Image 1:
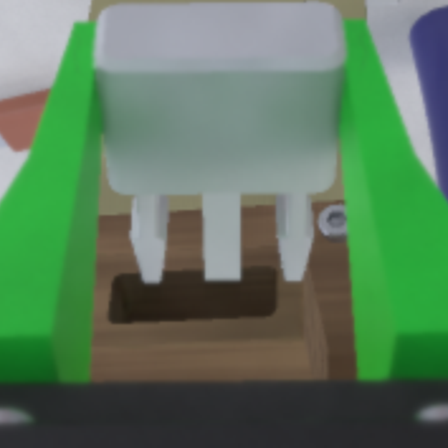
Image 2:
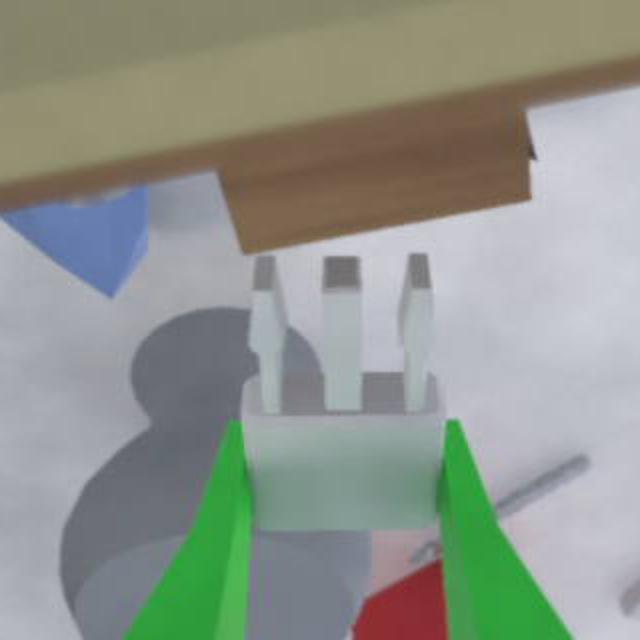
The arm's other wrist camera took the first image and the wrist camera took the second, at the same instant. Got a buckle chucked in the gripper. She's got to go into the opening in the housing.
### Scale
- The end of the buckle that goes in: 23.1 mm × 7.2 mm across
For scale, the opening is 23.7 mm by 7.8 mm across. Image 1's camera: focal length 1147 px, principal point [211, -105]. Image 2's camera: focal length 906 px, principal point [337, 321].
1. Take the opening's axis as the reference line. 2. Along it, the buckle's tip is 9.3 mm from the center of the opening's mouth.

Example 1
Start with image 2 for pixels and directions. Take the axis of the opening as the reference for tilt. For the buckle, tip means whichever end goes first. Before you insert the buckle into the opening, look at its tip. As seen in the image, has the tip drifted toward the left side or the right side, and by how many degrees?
The right side, 9.9 degrees

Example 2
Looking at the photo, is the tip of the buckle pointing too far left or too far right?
It's pointing too far right.

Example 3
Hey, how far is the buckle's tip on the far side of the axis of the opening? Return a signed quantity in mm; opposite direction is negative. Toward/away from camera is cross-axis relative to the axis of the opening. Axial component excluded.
0

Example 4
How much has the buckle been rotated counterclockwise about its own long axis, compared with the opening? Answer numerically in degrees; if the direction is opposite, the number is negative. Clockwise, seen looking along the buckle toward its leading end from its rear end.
3.4

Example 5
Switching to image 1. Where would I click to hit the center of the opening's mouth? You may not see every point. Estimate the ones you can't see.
[192, 294]

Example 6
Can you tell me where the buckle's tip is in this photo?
[222, 257]

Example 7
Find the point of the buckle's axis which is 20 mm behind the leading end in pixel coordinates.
[221, 164]

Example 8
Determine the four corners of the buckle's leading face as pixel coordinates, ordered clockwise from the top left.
[145, 234], [299, 233], [302, 281], [143, 282]

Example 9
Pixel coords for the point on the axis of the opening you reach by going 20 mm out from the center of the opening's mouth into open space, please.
[162, 209]

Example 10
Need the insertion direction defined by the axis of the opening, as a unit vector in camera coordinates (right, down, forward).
[0.18, 0.76, 0.62]

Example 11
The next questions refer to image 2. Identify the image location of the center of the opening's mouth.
[378, 193]

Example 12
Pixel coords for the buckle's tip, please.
[341, 271]

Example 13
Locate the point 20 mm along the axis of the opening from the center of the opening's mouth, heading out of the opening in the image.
[403, 326]

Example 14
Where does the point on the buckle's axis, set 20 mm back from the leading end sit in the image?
[343, 392]

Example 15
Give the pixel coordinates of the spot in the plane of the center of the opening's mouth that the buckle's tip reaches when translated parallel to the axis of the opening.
[326, 206]

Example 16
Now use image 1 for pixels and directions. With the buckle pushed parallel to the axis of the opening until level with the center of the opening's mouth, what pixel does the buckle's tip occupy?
[234, 296]
